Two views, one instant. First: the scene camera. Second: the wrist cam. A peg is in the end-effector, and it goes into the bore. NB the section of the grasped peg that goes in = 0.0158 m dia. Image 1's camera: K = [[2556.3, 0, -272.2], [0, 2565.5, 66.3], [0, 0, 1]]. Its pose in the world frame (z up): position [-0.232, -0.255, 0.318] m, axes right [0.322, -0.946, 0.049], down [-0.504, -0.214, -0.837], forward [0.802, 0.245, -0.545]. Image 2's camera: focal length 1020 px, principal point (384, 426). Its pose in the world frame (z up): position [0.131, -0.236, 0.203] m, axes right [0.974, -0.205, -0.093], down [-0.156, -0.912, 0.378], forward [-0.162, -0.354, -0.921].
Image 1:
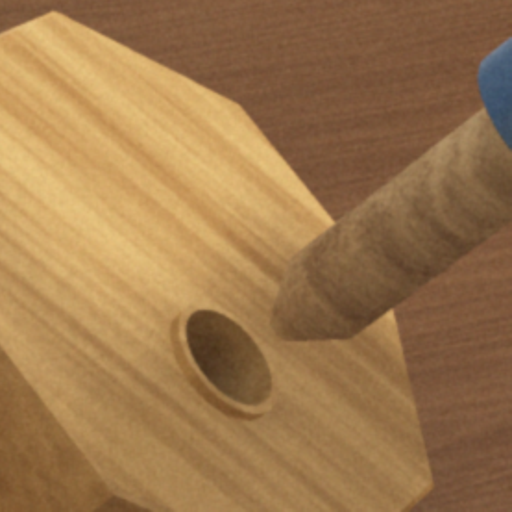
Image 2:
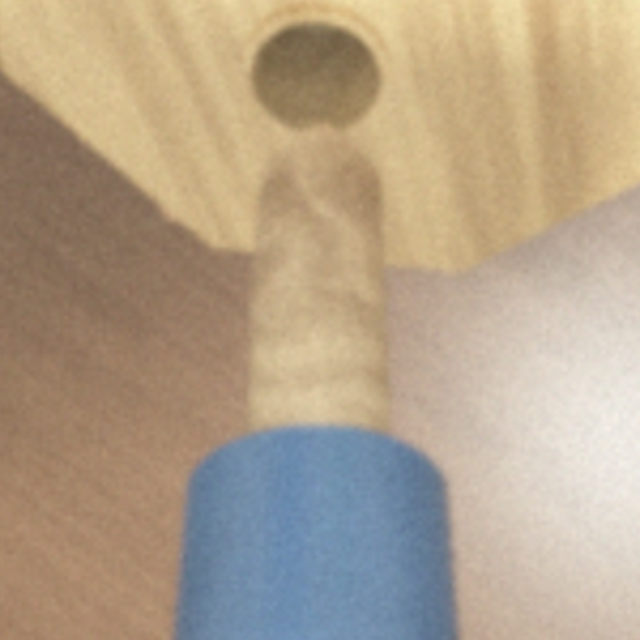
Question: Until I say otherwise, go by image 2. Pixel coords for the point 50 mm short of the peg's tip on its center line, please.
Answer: (318, 445)
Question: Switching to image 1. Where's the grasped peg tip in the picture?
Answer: (281, 327)
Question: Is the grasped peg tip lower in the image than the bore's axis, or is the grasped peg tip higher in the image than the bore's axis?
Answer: Lower
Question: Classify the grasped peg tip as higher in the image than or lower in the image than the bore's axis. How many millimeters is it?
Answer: Lower, 1 mm
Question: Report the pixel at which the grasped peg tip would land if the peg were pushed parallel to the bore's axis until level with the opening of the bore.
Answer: (236, 362)
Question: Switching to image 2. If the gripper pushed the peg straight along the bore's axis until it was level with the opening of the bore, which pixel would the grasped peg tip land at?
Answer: (320, 90)
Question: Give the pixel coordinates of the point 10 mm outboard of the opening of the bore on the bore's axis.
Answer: (315, 125)
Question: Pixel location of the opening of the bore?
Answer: (316, 80)
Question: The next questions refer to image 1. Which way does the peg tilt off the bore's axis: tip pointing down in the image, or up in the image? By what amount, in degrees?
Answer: Up, 1 degree
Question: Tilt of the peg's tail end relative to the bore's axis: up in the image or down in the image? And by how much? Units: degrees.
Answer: Down, 1 degree
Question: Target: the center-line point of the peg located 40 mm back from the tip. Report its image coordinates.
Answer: (462, 190)
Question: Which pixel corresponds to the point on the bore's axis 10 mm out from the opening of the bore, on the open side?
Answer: (270, 324)
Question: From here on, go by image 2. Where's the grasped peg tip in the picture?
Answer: (320, 139)
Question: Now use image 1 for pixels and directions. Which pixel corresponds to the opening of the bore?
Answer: (229, 357)
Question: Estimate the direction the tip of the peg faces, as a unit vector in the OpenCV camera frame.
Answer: [-0.56, 0.58, 0.59]
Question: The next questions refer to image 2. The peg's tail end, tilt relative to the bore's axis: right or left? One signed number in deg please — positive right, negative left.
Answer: 0
